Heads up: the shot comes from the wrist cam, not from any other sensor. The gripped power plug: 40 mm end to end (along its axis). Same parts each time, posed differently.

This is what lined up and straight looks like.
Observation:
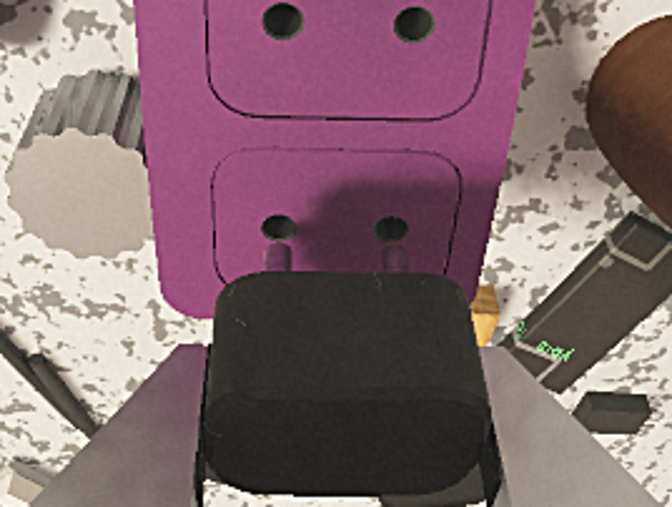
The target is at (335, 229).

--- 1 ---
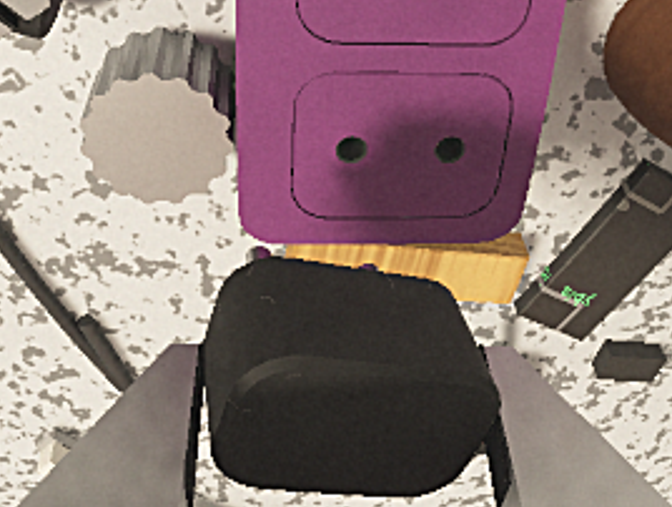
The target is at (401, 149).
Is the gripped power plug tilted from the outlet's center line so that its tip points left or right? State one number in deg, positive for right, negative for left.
-7
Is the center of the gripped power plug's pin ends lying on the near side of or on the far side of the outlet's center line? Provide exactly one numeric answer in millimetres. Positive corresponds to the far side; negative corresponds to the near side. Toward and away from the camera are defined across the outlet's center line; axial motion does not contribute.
1.6
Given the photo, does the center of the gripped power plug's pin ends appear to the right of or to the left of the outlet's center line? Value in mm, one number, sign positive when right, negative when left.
-18.6
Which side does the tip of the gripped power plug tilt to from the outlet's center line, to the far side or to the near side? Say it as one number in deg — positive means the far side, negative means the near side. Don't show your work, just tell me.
4

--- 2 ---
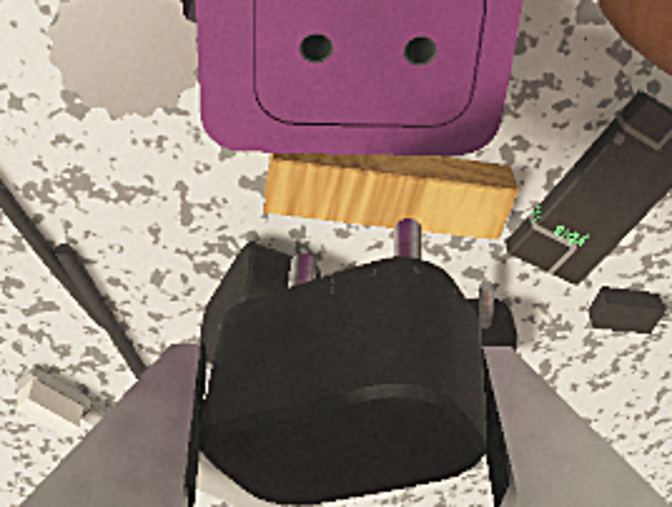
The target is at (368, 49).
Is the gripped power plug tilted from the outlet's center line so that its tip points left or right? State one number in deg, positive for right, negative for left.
6
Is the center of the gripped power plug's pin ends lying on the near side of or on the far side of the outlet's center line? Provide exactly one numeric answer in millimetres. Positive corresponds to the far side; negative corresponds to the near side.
18.0
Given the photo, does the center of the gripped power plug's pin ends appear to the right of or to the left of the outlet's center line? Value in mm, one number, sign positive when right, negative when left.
-6.3
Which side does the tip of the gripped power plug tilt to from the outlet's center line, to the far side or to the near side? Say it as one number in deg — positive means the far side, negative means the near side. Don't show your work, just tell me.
-4

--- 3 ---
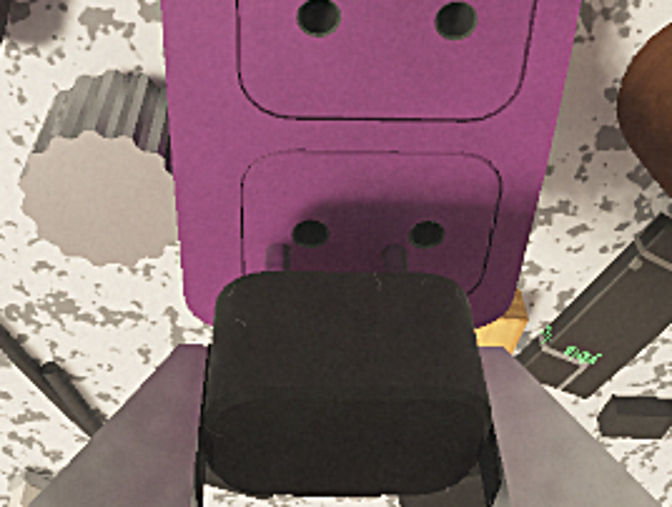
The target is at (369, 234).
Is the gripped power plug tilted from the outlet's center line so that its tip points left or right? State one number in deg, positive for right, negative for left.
0
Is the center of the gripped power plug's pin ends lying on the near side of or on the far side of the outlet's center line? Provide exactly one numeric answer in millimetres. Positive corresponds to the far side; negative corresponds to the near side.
2.8
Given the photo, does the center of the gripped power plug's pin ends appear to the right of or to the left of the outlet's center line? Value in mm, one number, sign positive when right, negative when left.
-5.5
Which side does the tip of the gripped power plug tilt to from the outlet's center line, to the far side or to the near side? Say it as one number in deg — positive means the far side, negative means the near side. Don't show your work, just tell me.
0

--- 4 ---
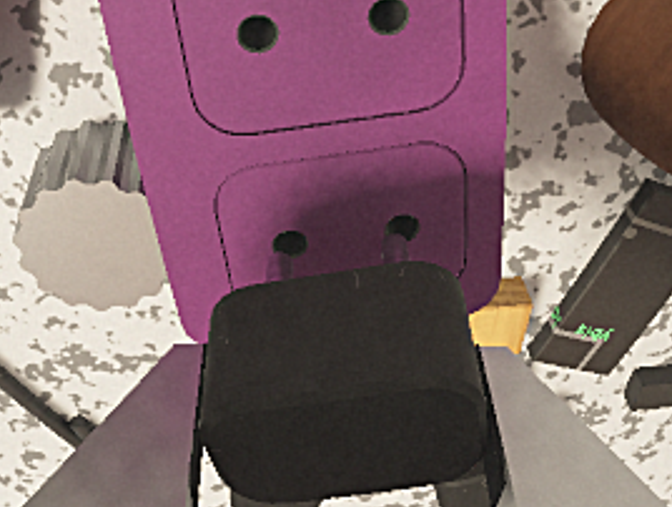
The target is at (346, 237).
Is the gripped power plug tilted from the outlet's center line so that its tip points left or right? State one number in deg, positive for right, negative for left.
4
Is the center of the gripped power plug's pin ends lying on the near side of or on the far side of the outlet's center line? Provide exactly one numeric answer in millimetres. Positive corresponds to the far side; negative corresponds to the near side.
0.2
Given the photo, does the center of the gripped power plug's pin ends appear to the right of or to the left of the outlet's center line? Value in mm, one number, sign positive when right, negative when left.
-2.1
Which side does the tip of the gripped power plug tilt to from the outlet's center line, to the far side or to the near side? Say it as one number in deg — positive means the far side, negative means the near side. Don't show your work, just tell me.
-2

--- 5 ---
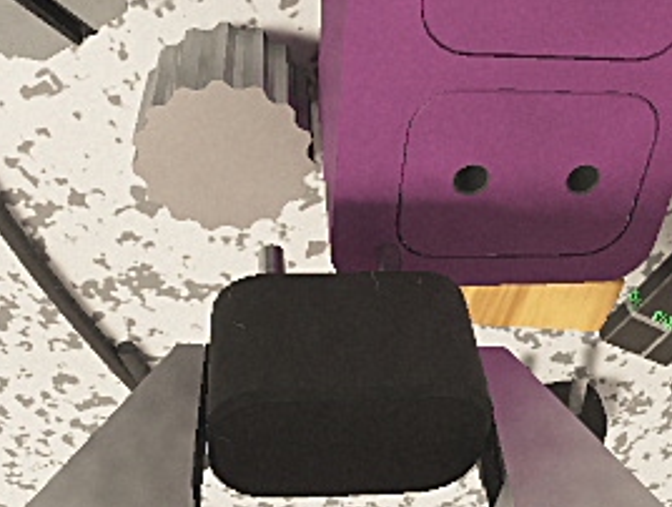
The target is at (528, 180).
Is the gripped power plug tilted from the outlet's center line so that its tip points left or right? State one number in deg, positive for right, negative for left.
-1
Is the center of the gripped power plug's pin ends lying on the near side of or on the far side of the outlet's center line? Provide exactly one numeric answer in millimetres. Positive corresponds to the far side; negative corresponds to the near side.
4.8
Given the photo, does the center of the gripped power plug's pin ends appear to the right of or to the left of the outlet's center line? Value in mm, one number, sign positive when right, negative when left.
-34.0
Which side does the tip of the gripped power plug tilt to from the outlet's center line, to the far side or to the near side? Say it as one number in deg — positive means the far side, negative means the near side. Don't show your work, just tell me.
0
